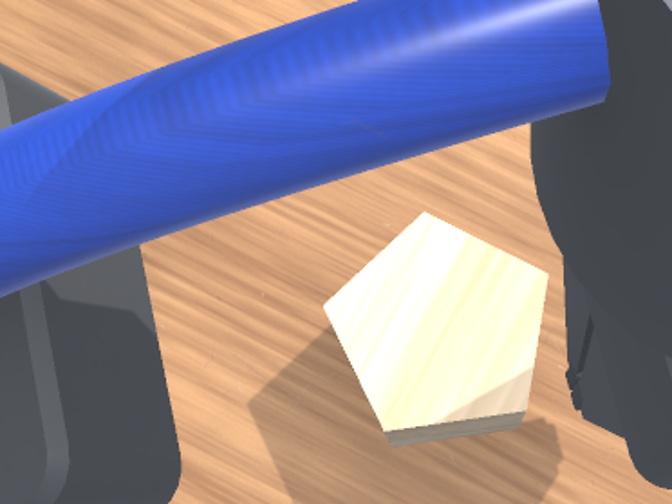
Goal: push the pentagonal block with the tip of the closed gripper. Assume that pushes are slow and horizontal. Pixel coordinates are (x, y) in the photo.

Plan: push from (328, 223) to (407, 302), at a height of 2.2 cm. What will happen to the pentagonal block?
It slides along with almost no turn.
